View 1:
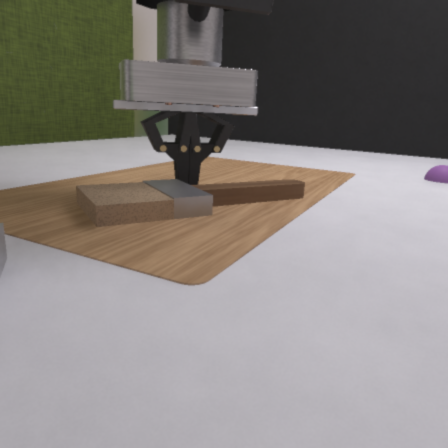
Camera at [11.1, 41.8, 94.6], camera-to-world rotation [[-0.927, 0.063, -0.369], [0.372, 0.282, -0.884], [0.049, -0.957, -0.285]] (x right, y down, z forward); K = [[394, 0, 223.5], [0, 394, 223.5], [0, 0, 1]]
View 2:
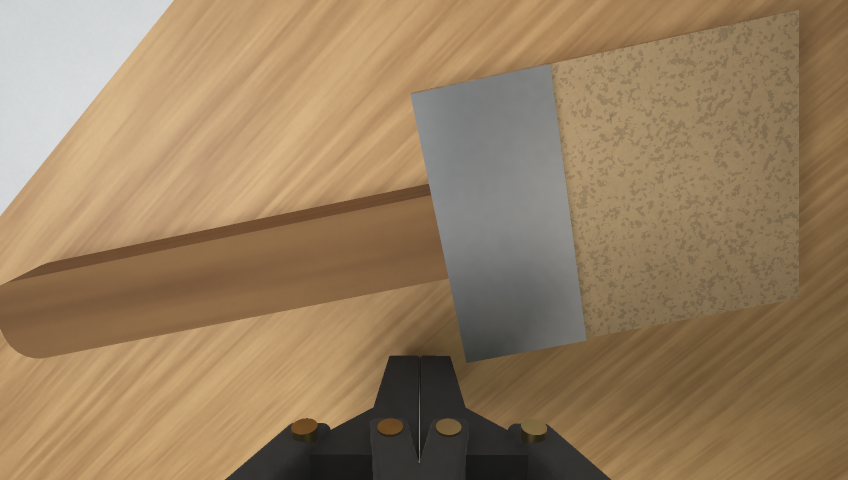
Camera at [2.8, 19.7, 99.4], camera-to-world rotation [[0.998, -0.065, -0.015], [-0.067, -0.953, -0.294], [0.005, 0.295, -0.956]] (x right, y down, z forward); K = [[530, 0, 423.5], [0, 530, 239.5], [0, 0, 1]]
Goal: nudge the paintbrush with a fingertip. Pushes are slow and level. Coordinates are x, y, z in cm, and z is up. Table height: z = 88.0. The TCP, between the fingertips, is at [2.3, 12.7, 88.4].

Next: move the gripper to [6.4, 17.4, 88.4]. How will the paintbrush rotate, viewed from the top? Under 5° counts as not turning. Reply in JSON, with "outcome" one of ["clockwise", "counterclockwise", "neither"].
{"outcome": "counterclockwise"}

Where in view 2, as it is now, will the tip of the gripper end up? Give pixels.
[599, 177]
